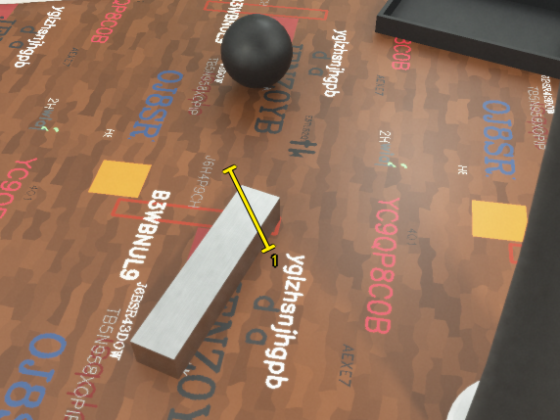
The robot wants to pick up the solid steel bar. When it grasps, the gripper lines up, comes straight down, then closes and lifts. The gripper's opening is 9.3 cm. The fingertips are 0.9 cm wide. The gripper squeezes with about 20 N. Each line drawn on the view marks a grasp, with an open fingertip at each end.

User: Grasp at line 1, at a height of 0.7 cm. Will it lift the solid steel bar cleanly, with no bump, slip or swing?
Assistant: No
